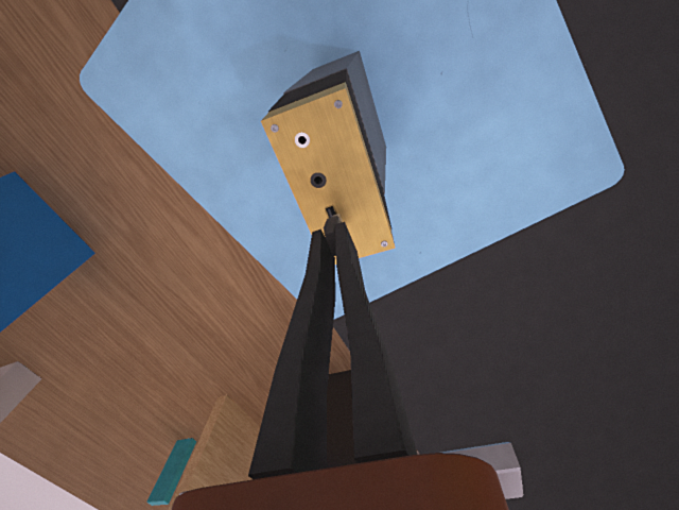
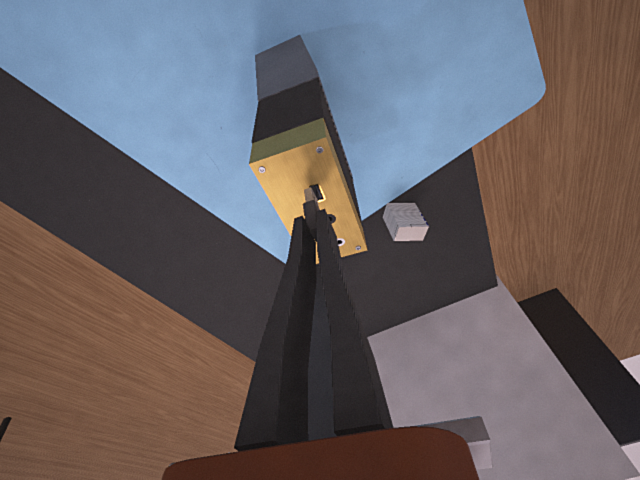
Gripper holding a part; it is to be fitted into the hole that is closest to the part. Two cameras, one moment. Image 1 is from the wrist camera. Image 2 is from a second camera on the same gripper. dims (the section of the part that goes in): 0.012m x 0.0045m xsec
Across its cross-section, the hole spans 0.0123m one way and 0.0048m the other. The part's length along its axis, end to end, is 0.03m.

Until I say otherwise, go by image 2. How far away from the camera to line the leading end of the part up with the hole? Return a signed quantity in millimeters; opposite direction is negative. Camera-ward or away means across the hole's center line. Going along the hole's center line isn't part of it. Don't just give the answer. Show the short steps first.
Image 2: tip at [310, 194], hole at [317, 192]
Image 1: tip at [339, 223], hole at [332, 216]
Let g be the gap along the axis, d the offset away from image 2's camera, and s the offset to the right in image 2
s ≈ -4.0 mm
In image 2 it looks 0.8 mm out along the axis: 0.61 g + 0.79 d + 0.01 s = 0.8
In image 1 it looks 4.0 mm out along the axis: 0.45 g - 0.88 d + 0.12 s = 4.0
Solving: g = 4.8 mm, d = -2.6 mm
So: 2.6
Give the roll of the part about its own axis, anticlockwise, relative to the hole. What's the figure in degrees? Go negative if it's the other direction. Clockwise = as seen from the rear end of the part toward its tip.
1
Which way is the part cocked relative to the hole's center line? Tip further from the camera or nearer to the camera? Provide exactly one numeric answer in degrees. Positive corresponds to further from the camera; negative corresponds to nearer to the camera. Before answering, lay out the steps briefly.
If it were straight, the part would be seen about 38° from end-on
It's seen about 46° from end-on
Its rear end leans 46 - 38 = 8° further from the camera, so its tip points nearer to the camera
So: -8
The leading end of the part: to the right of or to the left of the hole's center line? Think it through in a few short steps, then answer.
Tip at [310, 194], hole at [317, 192]
Gap along the axis ≈ 4.8 mm
Pushed straight in, it lands at [310, 189]
Its miss has a component of 6.7 px to the left
Scale that way ≈ 1.67 px/mm
Offset = 6.7 / 1.67 = 4.0 mm
So: left
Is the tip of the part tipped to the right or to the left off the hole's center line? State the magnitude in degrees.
left, 4°
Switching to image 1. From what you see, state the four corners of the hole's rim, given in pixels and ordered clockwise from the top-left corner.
[325, 208], [332, 205], [339, 223], [332, 226]
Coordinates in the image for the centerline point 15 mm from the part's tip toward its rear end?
[336, 233]
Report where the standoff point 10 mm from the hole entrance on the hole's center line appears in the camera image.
[331, 224]
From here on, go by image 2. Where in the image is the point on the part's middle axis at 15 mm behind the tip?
[314, 214]
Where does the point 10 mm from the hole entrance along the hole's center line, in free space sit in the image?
[318, 203]
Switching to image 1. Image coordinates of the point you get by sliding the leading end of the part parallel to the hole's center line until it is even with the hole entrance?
[339, 219]
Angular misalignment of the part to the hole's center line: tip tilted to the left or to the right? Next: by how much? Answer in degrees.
right, 5°
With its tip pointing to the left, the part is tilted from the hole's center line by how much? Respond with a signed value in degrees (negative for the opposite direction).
-5
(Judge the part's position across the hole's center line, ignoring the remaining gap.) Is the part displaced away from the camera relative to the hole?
Yes
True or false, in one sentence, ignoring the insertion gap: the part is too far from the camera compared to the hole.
True, it is too far from the camera.
